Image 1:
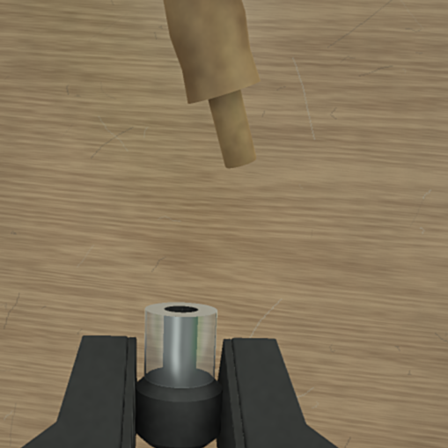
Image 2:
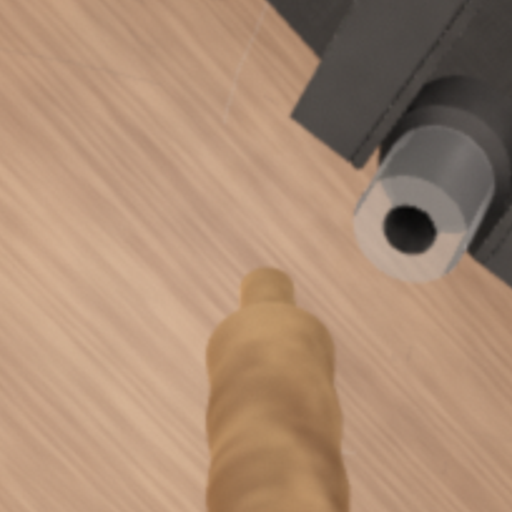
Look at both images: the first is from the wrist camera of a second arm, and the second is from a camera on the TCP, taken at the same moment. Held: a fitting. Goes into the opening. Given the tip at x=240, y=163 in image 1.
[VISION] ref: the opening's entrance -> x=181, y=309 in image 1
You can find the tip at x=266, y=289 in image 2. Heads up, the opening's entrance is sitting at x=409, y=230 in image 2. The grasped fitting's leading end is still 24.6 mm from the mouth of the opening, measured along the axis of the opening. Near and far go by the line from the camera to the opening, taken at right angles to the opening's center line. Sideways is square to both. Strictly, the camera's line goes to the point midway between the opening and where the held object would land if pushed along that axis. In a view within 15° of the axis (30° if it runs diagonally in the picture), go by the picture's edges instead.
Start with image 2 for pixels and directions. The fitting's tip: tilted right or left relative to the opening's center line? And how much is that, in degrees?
left, 19.5°

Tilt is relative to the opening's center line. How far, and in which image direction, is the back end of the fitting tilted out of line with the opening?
19.5° to the right

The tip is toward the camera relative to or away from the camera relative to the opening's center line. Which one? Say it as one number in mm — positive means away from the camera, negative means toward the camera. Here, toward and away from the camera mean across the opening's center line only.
-1.8

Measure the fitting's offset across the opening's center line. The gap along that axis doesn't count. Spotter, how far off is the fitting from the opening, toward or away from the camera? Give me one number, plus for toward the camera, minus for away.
+1.8 mm
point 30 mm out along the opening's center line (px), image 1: x=186, y=127
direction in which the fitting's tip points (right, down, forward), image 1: [0.29, 0.87, 0.39]
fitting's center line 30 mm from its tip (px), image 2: x=277, y=492
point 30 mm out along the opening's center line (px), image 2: x=319, y=384
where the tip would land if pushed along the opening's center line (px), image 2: x=346, y=171
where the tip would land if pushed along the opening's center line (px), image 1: x=233, y=311
